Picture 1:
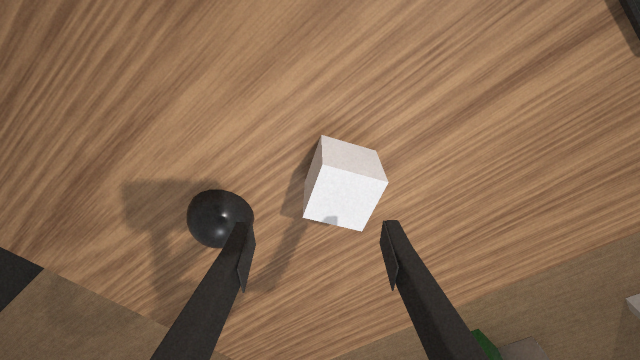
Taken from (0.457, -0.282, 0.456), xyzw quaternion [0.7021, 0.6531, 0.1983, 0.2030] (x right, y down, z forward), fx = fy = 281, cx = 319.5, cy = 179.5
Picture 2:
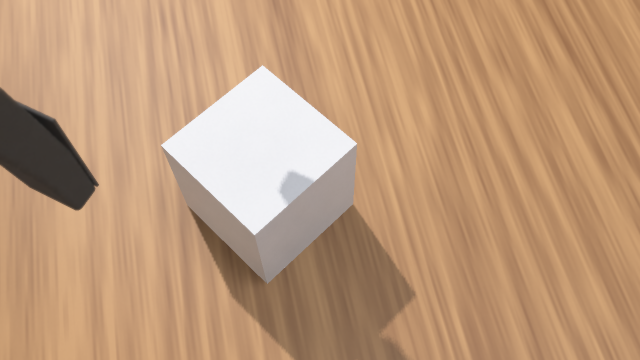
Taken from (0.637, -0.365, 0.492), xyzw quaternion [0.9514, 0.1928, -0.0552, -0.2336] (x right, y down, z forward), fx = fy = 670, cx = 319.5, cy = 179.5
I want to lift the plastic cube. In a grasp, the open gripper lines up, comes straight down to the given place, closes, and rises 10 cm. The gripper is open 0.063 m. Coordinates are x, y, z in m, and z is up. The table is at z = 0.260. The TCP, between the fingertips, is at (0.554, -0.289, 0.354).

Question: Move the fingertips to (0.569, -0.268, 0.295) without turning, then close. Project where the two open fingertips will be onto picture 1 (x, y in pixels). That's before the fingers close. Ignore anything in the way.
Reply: (302, 188) and (392, 187)

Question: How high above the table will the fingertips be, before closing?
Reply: 0.035 m

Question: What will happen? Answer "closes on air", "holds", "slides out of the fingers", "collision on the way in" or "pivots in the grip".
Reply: holds
